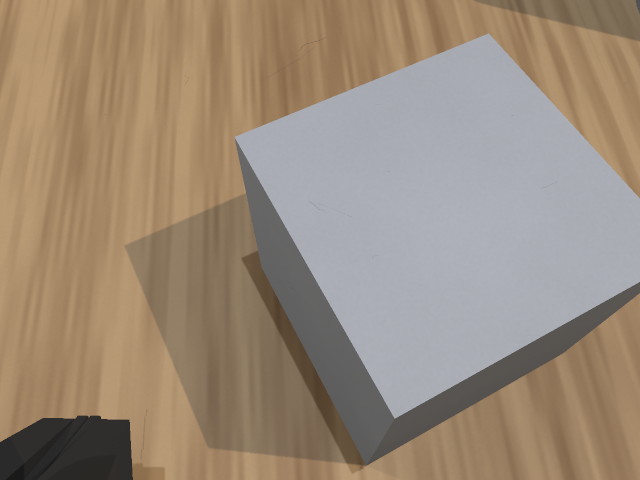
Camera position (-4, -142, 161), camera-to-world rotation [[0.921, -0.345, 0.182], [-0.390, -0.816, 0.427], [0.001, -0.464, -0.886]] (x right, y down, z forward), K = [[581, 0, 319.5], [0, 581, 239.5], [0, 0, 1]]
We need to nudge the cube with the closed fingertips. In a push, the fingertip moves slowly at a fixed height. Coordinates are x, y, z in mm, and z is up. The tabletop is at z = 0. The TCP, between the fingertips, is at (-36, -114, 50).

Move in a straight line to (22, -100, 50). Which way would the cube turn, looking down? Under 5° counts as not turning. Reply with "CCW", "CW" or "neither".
neither

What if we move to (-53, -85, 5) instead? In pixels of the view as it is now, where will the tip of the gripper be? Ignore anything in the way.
(64, 399)

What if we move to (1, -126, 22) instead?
(310, 461)

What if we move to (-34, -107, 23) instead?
(137, 438)
